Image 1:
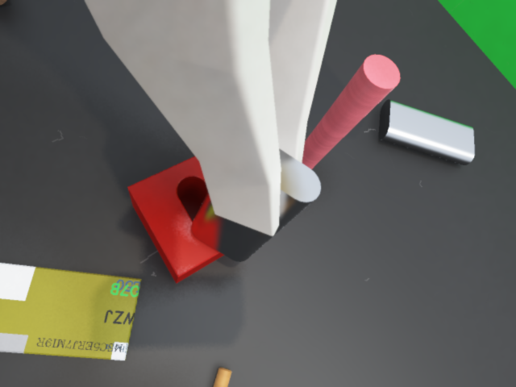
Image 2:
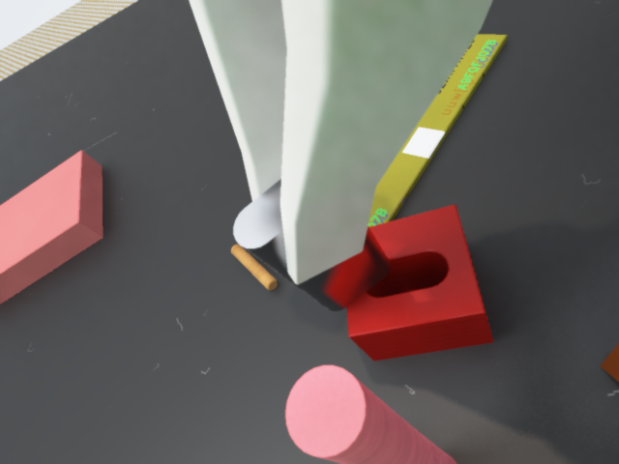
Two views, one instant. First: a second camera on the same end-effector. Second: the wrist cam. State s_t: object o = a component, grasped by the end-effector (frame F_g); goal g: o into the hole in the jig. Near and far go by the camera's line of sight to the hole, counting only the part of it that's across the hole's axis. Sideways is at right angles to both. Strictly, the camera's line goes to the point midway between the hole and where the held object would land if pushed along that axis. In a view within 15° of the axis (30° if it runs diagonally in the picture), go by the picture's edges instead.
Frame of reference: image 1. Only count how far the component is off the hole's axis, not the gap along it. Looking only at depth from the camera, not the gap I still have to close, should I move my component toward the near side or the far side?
Toward the far side.
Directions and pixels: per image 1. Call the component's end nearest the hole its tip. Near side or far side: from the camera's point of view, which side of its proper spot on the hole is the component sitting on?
Near side
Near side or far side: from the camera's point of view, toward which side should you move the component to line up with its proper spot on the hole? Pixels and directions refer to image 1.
Far side
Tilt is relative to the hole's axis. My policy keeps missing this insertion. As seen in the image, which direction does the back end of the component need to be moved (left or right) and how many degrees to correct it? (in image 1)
Left, 3 degrees
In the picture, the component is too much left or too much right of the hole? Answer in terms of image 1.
Too much right
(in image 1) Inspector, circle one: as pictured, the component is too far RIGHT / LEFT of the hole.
Right
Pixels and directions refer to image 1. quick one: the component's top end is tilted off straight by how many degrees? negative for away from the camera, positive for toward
-9°
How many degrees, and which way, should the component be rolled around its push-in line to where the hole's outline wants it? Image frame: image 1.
28° clockwise.
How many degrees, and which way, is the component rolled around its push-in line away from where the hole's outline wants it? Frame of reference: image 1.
28° counterclockwise.
